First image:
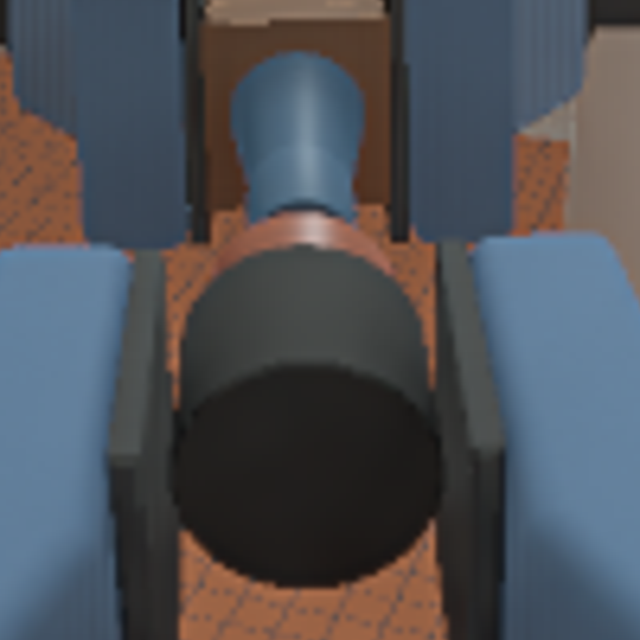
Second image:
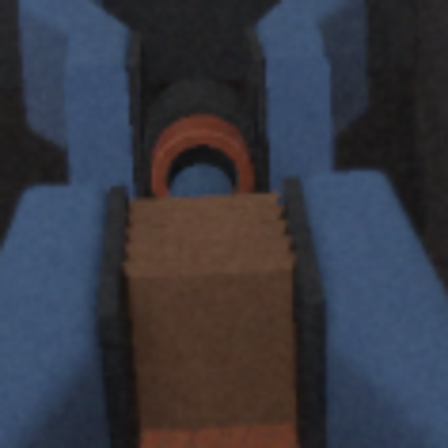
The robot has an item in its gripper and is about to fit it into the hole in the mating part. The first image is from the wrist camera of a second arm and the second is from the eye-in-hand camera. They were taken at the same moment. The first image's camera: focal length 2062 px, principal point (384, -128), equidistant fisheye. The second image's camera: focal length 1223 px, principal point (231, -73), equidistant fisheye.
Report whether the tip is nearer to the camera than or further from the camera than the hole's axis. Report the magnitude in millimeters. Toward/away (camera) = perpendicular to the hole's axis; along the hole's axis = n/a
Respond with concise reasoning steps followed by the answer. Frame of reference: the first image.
The first image: tip at (302, 249), hole at (301, 297)
The second image: tip at (201, 194), hole at (202, 179)
Let g be the gap along the axis, d the offset away from the first image's camera, and s the offset to the right in the first image
s ≈ 0.2 mm
In the first image it looks 3.4 mm out along the axis: 0.46 g - 0.89 d = 3.4
In the second image it looks 1.9 mm out along the axis: 0.31 g + 0.95 d - 0.02 s = 1.9
Solving: g = 6.9 mm, d = -0.2 mm
Final answer: Nearer, 0.2 mm
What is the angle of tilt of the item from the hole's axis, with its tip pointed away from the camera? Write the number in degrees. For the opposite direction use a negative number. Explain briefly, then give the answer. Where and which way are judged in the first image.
Tip at (302, 249)
30 mm back along its center line: (296, 97)
If it were straight, that would be at (298, 97)
The difference has a component of 0.0 px nearer to the camera
At about 10.83 px/mm, that's 0.0 / 10.83 = 0.0 mm
Its rear end leans asin(0.0 / 30) = 0° that way
Final answer: 0
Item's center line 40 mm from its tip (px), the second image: (212, 329)
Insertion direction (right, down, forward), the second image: [-0.04, -0.11, 0.99]
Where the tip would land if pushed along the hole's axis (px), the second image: (200, 177)
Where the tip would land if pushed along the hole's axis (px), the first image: (304, 293)
